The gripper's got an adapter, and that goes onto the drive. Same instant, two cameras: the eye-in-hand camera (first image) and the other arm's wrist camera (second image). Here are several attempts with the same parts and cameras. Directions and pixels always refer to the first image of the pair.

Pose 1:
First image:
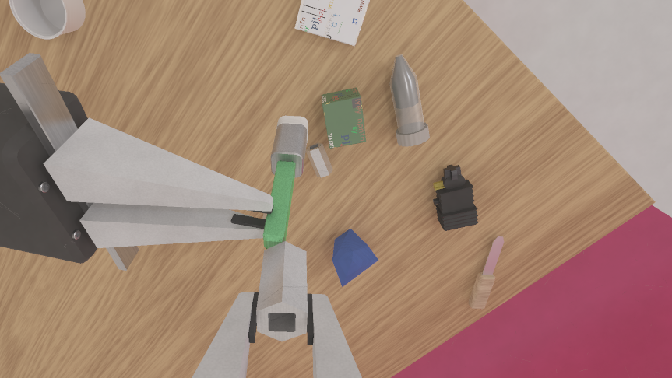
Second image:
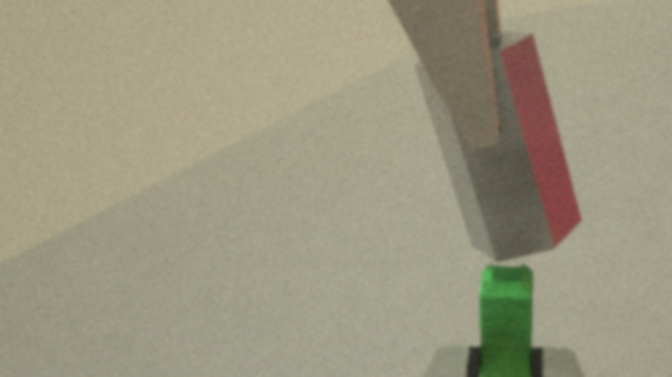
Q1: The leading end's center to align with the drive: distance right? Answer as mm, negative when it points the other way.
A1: -6

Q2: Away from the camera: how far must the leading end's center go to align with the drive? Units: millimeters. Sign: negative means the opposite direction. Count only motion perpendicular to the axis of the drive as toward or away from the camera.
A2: -3

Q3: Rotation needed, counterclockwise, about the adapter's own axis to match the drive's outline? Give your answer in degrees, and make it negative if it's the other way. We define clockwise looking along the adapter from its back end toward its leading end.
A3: 0

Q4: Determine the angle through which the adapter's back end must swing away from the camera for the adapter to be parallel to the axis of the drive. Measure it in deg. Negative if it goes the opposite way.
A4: 16

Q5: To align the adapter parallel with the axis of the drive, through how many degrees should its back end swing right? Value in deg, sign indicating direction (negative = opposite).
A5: -3

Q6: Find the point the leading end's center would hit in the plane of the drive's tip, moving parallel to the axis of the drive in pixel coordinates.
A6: (286, 250)

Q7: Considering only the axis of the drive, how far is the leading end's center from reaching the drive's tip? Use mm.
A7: 5 mm

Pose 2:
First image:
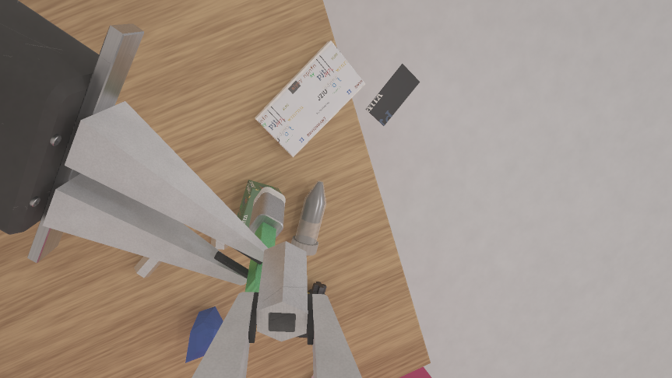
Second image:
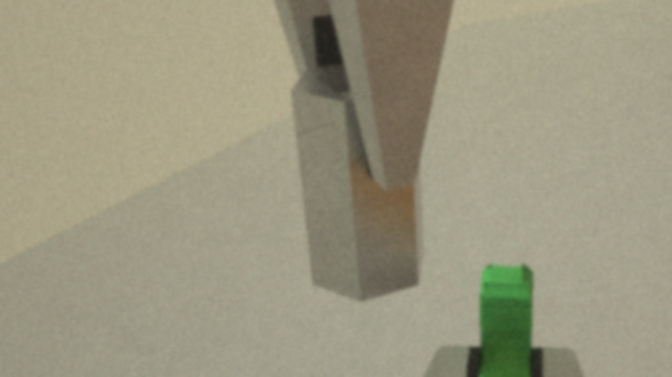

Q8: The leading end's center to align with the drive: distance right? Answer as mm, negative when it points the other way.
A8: -11

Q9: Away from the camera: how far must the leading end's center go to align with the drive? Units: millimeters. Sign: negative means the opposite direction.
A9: 22

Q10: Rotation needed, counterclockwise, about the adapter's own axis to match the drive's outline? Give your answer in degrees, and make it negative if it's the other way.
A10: -32

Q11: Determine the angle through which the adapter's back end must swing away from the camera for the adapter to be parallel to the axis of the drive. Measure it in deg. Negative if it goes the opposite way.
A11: 0

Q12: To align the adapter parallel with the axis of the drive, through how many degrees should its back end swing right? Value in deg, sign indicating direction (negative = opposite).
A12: 0

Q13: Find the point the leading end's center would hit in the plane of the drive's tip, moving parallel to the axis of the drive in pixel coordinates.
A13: (285, 259)

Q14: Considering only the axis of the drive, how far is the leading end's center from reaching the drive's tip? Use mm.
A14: 1 mm
